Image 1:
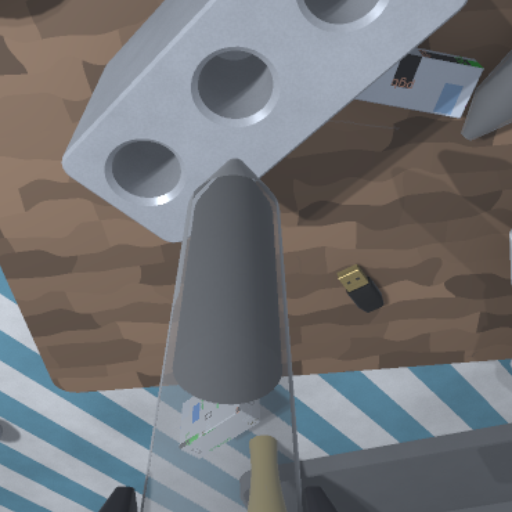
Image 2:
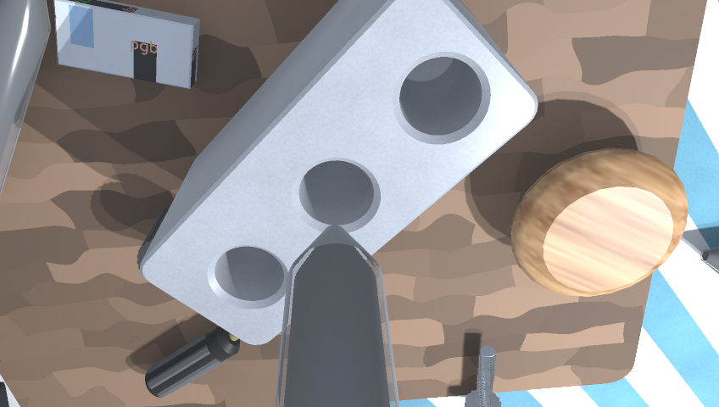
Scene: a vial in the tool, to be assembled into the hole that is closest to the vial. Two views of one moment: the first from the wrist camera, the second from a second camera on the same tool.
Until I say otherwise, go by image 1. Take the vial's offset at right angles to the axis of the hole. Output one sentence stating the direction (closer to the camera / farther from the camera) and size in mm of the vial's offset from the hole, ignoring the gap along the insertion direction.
The vial is 7.2 mm farther from the camera.

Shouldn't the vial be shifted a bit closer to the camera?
Yes

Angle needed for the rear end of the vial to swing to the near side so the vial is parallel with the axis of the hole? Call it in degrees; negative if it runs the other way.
0

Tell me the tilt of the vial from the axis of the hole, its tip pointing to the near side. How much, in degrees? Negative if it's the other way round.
0

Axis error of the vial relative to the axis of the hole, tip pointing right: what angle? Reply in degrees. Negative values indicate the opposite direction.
2
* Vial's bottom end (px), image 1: (235, 166)
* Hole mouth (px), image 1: (235, 88)
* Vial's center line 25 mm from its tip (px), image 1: (232, 233)
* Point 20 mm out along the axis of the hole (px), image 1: (236, 123)
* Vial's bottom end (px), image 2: (334, 233)
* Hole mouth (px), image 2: (336, 197)
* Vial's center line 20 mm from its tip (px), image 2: (335, 287)
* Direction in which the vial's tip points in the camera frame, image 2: [-0.04, -0.52, 0.85]
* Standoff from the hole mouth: 29.3 mm
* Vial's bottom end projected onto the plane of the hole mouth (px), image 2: (337, 175)
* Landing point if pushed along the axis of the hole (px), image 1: (234, 110)
